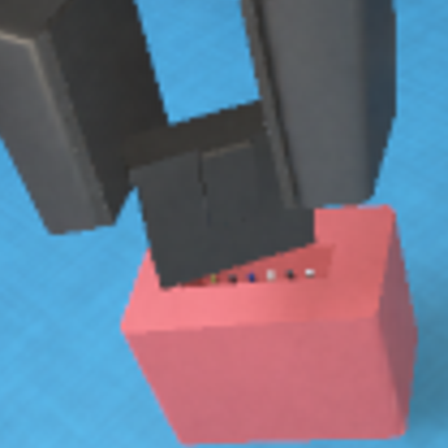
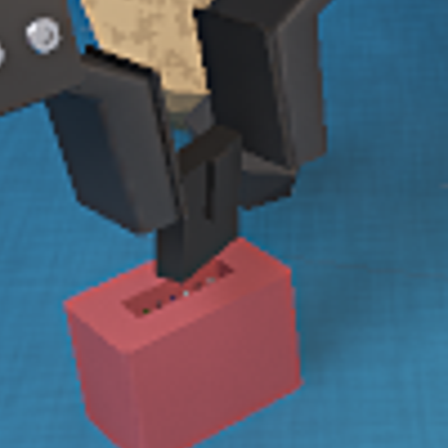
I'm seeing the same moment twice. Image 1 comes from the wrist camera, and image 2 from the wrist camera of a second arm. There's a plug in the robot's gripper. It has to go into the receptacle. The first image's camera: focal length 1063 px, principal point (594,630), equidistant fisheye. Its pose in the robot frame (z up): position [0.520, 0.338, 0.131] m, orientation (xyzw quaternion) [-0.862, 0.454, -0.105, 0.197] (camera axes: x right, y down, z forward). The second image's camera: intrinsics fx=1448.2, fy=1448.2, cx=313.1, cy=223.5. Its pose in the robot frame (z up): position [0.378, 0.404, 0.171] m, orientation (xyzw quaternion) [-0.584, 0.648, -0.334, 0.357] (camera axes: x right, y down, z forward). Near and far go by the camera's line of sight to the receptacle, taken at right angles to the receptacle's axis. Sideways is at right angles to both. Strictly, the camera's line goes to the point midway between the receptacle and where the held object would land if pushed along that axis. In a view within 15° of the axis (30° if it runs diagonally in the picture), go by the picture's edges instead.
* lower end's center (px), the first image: (233,254)
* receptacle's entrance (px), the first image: (257,265)
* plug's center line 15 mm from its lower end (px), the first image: (219,150)
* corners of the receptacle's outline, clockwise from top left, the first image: (191,255), (335,244), (327,278), (181,288)
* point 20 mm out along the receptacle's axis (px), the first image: (215,138)
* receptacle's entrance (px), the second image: (178,286)
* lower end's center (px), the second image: (198,257)
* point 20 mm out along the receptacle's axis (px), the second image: (162,178)
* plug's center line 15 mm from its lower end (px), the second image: (199,168)
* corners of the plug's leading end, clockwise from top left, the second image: (154,277), (211,231), (239,238), (183,285)
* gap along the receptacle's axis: 8 mm
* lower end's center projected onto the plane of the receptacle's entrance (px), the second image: (204,302)
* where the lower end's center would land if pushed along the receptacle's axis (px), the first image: (251,304)

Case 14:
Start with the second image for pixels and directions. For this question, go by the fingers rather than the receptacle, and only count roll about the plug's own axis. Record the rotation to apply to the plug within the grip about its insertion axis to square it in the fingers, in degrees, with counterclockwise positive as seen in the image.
-27°

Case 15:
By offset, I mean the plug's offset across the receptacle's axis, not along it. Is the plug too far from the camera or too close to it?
Too close to the camera, by 5 mm.

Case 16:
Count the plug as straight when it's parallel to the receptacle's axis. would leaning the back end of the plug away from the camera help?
no

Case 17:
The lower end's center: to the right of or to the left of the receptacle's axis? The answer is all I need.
right

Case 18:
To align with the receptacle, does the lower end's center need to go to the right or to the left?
left

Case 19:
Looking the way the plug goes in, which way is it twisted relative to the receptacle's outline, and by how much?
Counterclockwise, 27°

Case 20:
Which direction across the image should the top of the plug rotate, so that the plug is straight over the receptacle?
Left

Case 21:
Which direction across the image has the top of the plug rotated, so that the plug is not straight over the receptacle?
Right

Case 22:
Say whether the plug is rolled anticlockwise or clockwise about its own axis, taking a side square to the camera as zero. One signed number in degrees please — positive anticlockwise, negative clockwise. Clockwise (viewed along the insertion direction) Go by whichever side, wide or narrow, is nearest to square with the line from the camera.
-28

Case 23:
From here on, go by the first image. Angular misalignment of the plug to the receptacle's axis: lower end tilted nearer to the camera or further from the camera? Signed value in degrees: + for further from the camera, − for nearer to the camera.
4

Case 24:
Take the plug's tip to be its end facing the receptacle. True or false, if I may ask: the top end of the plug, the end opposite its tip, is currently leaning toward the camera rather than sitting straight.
True
